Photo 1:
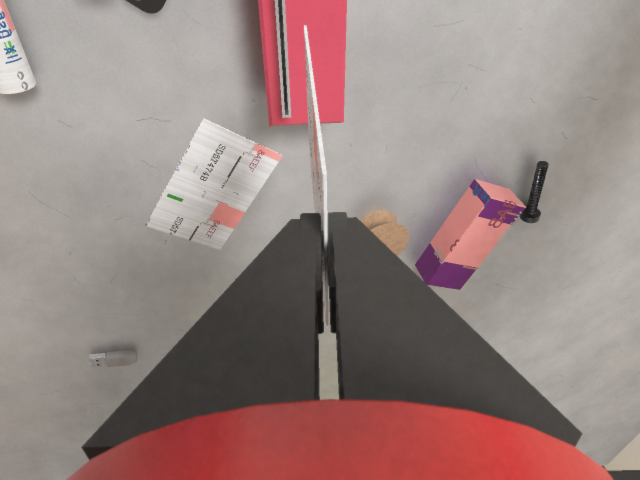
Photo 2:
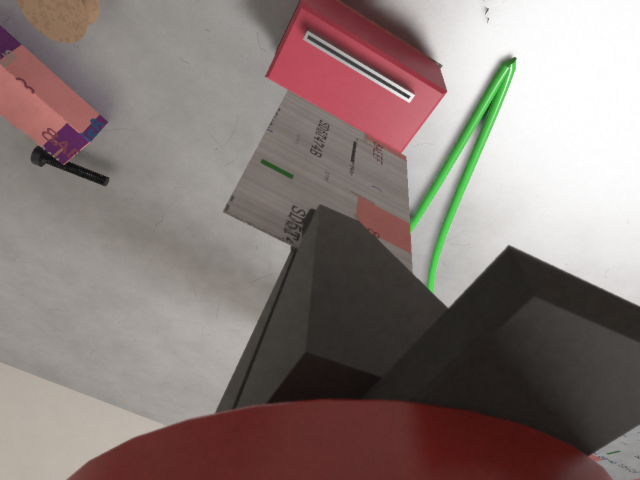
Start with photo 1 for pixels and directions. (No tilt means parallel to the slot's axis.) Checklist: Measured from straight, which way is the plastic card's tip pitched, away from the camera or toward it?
The tip is pitched 2° toward the camera.
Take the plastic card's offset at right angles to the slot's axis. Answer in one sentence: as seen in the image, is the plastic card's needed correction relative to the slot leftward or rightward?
Its needed correction is leftward.
